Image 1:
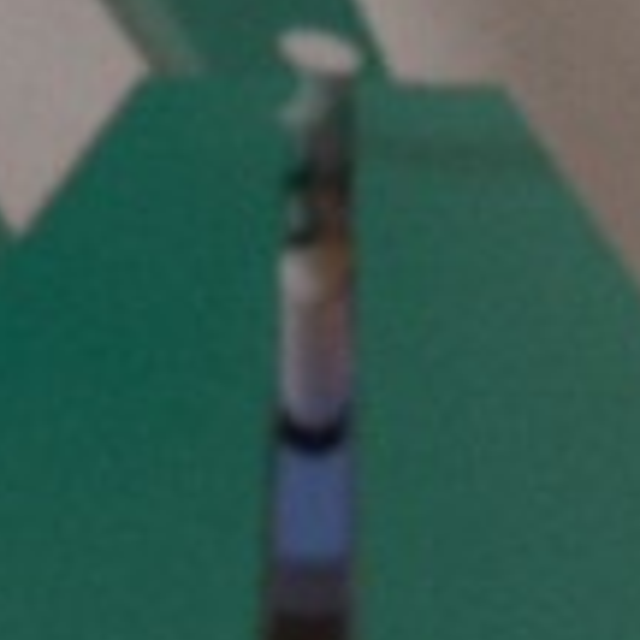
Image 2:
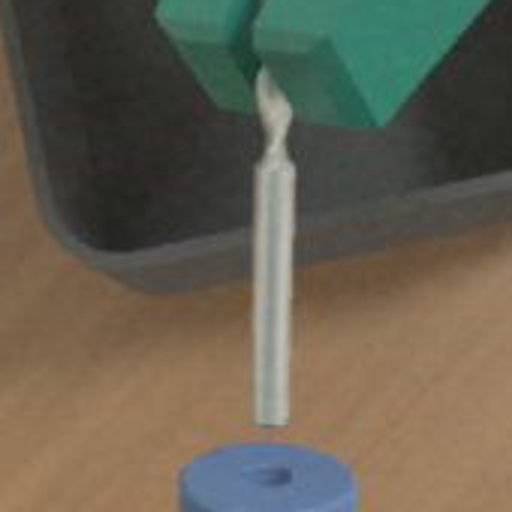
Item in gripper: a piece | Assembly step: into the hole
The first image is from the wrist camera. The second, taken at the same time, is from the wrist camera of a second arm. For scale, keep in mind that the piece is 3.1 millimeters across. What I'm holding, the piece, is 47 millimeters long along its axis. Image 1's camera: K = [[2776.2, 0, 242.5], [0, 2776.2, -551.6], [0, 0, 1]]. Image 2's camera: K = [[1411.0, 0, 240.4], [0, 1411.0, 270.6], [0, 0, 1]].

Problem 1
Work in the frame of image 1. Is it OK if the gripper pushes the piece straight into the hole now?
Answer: Yes. It's lined up and straight, so guide it straight in.
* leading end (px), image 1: (314, 396)
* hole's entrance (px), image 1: (314, 418)
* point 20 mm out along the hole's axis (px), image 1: (317, 306)
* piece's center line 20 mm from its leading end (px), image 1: (316, 277)
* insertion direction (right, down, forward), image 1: [0.02, 0.56, 0.83]
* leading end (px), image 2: (269, 421)
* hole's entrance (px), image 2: (267, 475)
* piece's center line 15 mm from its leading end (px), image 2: (273, 242)
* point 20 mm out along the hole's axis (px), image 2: (272, 238)
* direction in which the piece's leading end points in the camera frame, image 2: [-0.01, 0.96, 0.29]
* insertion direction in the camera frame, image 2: [-0.01, 0.96, 0.28]
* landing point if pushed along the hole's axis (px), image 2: (268, 474)
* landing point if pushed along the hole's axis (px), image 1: (314, 420)
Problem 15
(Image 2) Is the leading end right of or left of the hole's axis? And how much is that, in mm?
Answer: 0 mm
